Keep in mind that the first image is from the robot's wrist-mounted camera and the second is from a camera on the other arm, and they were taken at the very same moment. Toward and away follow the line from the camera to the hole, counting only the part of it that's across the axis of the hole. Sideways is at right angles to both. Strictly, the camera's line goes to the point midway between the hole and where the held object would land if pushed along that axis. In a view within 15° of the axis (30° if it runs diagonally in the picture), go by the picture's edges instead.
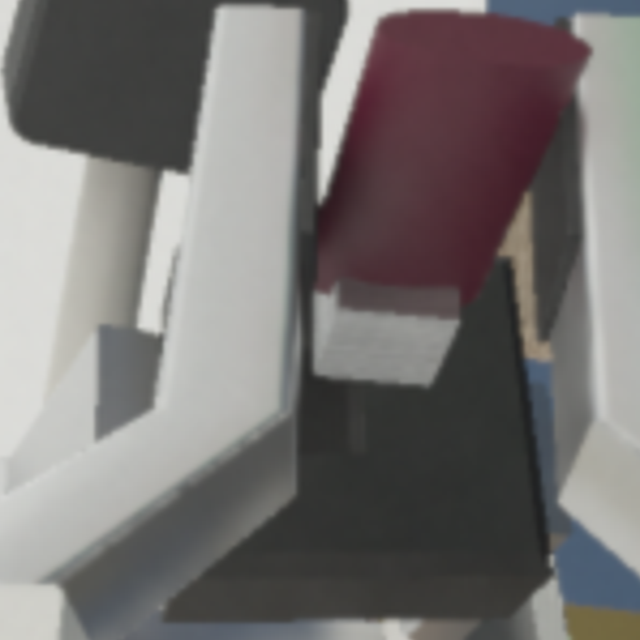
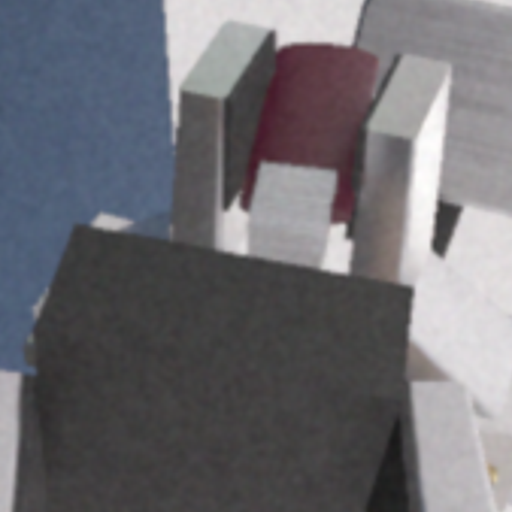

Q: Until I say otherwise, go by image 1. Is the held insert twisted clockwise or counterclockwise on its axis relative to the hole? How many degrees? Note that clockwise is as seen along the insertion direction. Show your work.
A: Across its tip, its midline runs from (317, 327) to (424, 337)
Matched to the hole, that would run from (317, 331) to (423, 334)
So it's rolled about 5° clockwise
Answer: Clockwise, 5°
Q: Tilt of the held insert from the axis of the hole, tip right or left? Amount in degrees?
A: Right, 3°
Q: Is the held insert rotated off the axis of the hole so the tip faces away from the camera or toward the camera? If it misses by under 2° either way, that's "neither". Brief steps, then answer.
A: Tip at (371, 332)
30 mm back along its center line: (462, 95)
If it were straight, that would be at (467, 136)
The difference has a component of 37.0 px away from the camera
At about 12.73 px/mm, that's 37.0 / 12.73 = 2.9 mm
Its back end leans asin(2.9 / 30) = 6° that way, so its tip points toward the camera
Answer: Toward
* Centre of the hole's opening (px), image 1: (306, 400)
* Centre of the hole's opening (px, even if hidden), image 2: (276, 364)
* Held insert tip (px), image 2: (283, 256)
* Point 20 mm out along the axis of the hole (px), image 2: (302, 240)
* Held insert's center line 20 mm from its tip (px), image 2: (309, 138)
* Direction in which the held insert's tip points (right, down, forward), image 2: [-0.21, 0.84, -0.49]
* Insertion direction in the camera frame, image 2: [-0.21, 0.79, -0.58]
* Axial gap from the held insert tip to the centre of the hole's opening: 18.9 mm
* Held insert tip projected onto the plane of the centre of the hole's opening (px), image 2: (257, 373)
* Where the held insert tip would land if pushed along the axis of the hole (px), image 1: (327, 420)
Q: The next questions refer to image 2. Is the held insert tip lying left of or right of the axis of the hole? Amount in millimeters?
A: Left, 1.8 mm
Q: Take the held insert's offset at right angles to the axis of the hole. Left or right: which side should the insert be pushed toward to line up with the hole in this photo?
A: right
